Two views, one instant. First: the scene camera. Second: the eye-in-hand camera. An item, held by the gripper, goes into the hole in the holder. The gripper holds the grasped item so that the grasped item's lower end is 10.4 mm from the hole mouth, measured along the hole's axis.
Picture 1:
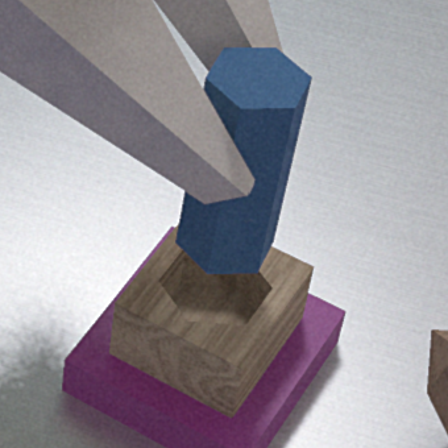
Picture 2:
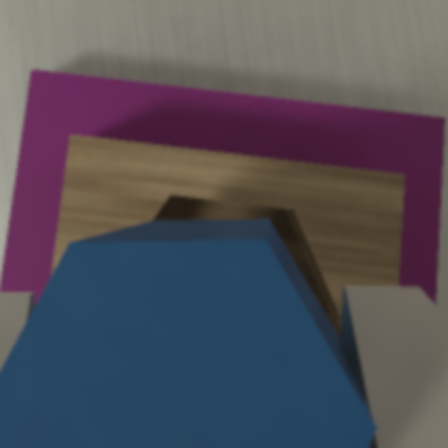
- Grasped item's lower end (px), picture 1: (224, 242)
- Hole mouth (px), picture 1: (215, 284)
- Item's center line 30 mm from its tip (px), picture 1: (251, 111)
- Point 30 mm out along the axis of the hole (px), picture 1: (235, 166)
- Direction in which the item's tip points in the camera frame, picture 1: [-0.03, 0.76, 0.65]
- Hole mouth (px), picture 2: (220, 316)
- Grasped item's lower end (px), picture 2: (212, 331)
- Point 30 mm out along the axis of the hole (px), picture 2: (235, 375)
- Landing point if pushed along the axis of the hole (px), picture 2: (209, 315)
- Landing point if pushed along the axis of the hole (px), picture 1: (217, 281)
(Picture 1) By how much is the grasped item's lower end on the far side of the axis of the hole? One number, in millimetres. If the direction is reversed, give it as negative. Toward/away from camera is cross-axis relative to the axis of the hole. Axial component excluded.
1
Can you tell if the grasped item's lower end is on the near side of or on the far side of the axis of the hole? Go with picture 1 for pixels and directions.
Far side
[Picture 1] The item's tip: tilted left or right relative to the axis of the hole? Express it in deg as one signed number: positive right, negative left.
-1
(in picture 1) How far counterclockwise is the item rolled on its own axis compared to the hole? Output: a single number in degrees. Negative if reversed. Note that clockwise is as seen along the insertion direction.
8
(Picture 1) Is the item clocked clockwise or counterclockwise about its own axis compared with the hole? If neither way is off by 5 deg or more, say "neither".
Counterclockwise
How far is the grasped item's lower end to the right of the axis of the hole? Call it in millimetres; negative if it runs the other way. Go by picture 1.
0
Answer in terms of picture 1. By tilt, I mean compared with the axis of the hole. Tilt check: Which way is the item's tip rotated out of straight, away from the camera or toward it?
The tip is rotated 4° toward the camera.
